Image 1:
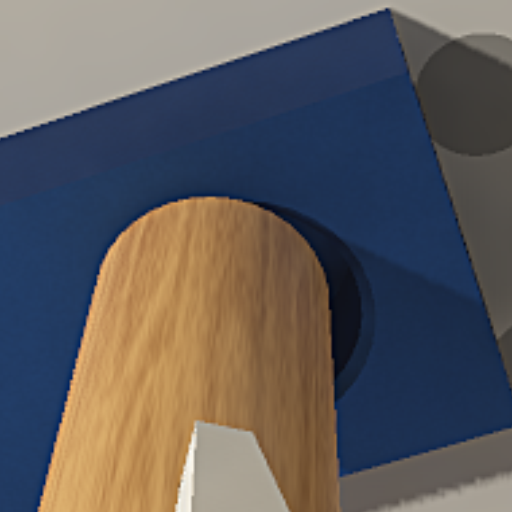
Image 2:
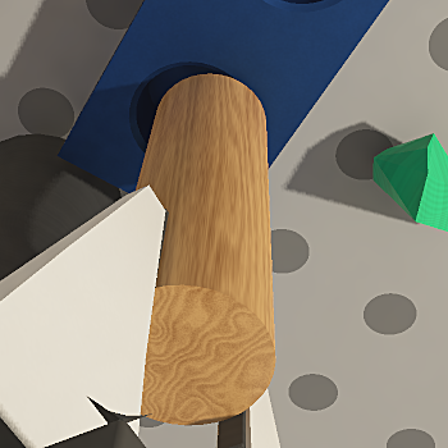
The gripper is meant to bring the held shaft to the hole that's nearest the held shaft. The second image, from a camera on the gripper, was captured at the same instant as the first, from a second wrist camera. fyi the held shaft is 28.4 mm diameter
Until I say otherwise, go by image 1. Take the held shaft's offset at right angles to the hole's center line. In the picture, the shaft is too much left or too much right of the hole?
Too much left
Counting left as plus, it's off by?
4 mm
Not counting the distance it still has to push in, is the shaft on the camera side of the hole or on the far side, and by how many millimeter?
On the camera side, 3 mm.
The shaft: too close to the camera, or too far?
Too close
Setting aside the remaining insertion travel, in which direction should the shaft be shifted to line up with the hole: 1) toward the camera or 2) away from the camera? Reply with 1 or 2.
2
